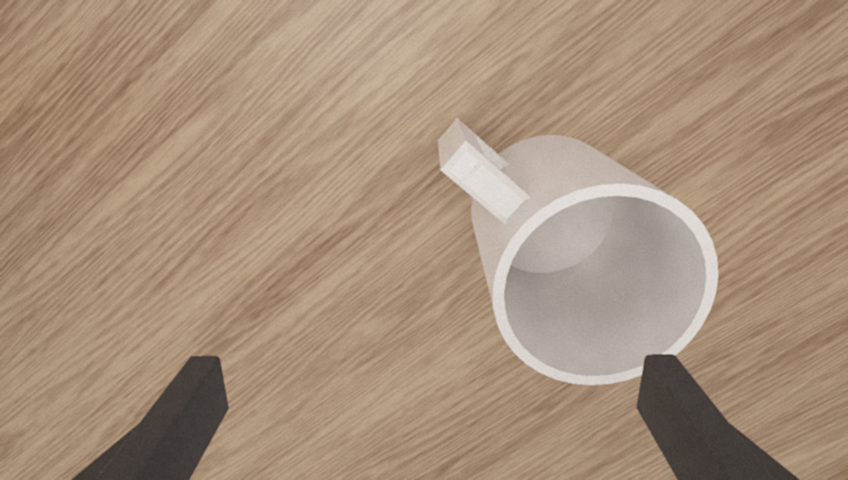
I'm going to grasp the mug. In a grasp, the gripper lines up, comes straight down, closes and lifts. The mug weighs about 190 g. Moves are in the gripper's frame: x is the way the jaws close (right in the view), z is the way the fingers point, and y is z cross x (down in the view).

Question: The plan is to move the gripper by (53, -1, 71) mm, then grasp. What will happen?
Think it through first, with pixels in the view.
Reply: Open fingertips: (434, 263) and (708, 262)
Their height above the table: 56 mm
Way in: clear.
The fingers overlap it by 33 mm from their tips.
Width at the pads: 69 mm
Once gripped, the pads press on it head-on.
Weight: about 190 g
Center of mass: (553, 227), 9 mm horizontally from the middle of where it's gripped
The pads can hold that.
Answer: It's held firmly, and lifts cleanly.

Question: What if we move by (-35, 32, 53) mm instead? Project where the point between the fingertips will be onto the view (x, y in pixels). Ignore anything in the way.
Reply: (336, 365)

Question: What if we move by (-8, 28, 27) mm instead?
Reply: (405, 404)
